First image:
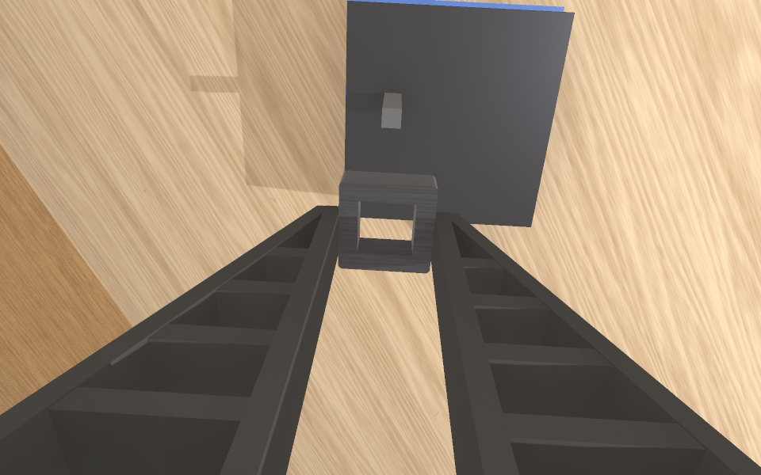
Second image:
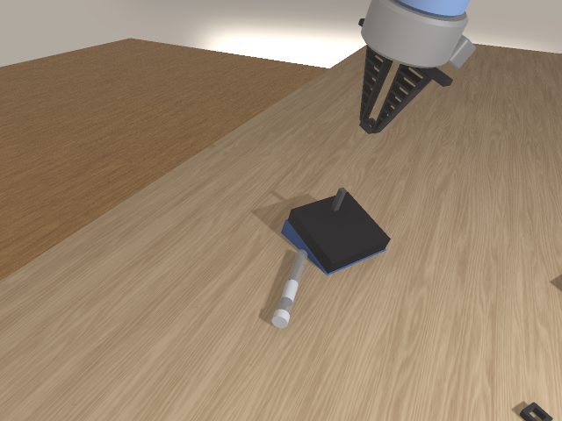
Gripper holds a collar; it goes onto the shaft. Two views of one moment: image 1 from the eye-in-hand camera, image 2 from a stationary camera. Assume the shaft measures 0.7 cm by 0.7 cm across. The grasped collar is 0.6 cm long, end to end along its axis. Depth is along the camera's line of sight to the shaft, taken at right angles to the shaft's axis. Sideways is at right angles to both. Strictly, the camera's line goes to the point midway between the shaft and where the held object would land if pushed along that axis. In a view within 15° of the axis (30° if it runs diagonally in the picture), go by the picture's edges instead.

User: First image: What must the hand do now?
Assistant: It's lined up and straight, so push it straight on.
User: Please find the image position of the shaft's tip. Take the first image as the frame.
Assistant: [391, 118]
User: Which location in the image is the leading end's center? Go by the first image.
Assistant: [386, 215]
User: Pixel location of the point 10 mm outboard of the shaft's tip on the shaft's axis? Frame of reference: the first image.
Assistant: [391, 124]
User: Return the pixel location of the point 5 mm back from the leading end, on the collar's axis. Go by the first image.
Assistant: [386, 226]
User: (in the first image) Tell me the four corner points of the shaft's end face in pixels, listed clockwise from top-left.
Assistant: [382, 107], [401, 108], [400, 128], [381, 127]
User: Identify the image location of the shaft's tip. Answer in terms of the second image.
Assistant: [342, 189]
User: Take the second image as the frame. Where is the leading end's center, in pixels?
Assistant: [369, 128]
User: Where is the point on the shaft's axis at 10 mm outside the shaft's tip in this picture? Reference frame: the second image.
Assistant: [345, 183]
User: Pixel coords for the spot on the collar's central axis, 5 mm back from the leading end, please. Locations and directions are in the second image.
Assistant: [371, 124]
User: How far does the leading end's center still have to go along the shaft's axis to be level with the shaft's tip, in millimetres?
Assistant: 90 mm
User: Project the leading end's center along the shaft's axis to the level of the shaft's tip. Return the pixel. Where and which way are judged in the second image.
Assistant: [343, 189]
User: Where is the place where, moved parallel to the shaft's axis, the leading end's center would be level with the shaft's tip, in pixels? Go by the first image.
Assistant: [392, 116]
